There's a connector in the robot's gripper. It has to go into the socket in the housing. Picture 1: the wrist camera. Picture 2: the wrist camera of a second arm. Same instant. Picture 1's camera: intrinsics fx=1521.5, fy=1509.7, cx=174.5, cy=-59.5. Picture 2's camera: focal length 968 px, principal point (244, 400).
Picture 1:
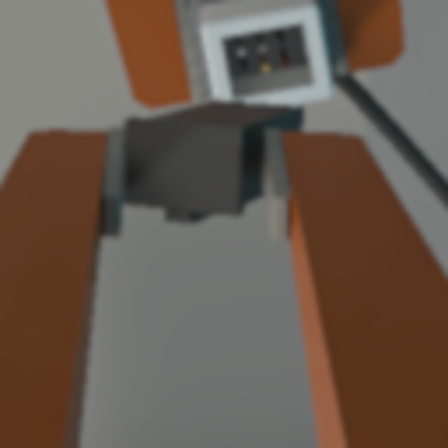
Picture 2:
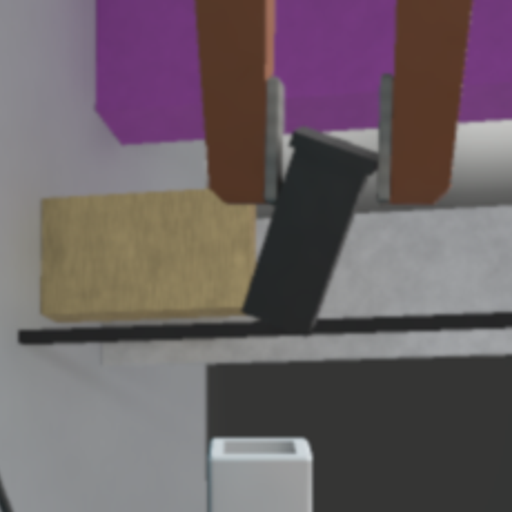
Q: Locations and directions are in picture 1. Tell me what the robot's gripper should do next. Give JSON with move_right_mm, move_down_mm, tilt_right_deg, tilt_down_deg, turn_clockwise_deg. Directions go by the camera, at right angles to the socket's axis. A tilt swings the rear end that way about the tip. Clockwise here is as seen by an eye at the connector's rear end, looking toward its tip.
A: {"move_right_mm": 1.9, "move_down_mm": -4.1, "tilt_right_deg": 20, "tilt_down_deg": 9, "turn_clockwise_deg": -11}

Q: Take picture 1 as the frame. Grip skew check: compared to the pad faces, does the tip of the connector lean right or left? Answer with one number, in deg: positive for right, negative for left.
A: 20
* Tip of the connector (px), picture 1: (259, 137)
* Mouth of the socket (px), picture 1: (268, 61)
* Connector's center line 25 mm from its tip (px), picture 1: (180, 166)
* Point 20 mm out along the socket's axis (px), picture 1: (279, 106)
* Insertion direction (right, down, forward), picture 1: [0.00, -0.16, 0.99]
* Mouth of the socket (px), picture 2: (259, 447)
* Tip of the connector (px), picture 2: (278, 318)
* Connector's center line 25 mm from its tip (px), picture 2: (338, 144)
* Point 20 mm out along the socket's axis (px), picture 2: (259, 303)
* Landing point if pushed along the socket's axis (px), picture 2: (277, 441)
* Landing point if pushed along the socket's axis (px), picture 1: (251, 95)

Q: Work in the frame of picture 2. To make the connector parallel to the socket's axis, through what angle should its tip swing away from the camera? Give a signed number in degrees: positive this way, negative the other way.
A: -13

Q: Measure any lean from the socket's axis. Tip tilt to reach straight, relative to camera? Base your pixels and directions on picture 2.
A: 13° toward the camera.

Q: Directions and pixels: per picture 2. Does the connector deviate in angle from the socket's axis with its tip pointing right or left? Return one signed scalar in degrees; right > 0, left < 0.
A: -18

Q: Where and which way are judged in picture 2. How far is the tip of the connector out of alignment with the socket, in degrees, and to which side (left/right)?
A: 18 degrees, left

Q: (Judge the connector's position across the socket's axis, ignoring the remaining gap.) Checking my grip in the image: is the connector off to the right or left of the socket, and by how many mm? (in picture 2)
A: Right, 3 mm

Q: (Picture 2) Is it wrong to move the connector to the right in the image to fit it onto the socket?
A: Yes
